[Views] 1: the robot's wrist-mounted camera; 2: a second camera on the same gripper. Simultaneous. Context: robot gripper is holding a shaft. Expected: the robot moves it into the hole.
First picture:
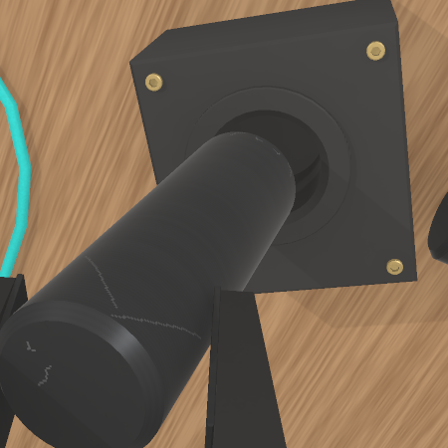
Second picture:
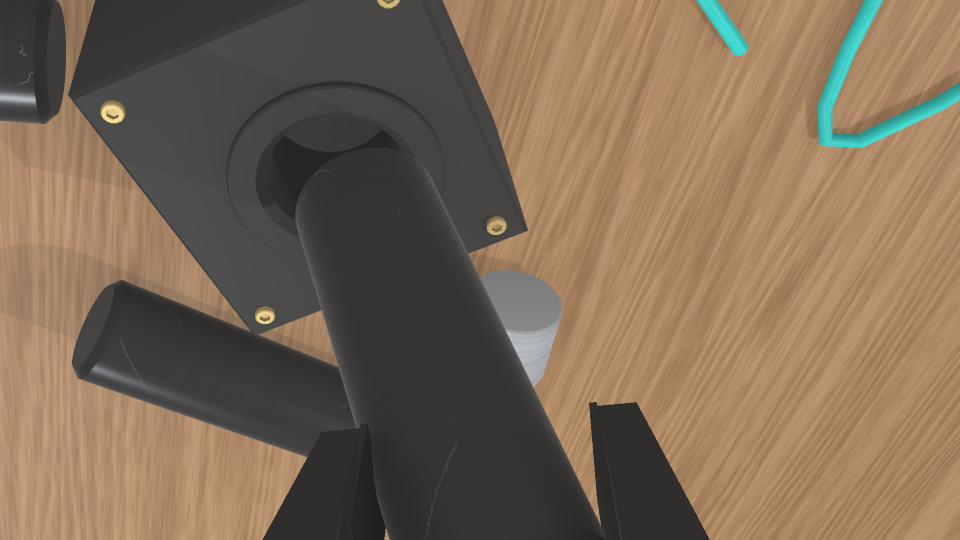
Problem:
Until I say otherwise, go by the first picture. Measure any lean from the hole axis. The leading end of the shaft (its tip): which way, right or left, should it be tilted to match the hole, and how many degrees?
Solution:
Left, 9°
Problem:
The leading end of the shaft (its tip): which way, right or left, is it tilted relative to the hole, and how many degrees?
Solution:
Right, 9°
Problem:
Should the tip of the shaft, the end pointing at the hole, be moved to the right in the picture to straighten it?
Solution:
No
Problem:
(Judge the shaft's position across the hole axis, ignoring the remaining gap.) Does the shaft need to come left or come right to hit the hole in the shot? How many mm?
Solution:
Right, 4.5 mm
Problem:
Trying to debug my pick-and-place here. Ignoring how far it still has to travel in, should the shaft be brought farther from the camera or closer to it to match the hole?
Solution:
Closer
